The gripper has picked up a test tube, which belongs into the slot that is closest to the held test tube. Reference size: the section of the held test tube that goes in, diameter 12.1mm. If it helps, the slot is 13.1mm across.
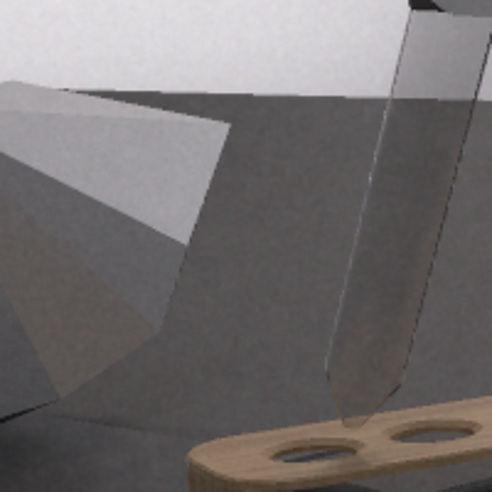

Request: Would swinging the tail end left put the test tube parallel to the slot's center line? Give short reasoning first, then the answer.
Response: Lower end at [351, 422]
50 mm back along its center line: [413, 174]
If it were straight, that would be at [335, 96]
The difference has a component of 70.9 px right
At about 6.89 px/mm, that's 70.9 / 6.89 = 10.3 mm
Its tail end leans asin(10.3 / 50) = 12° that way, so its lower end points left
=> yes
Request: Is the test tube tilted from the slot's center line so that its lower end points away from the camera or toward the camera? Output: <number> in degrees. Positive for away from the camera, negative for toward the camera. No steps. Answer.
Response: 33
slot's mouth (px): [313, 449]
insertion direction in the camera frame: [0.03, 1.00, 0.09]
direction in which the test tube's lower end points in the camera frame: [-0.28, 0.79, 0.55]
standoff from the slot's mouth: 3.7 mm
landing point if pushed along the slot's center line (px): [353, 446]
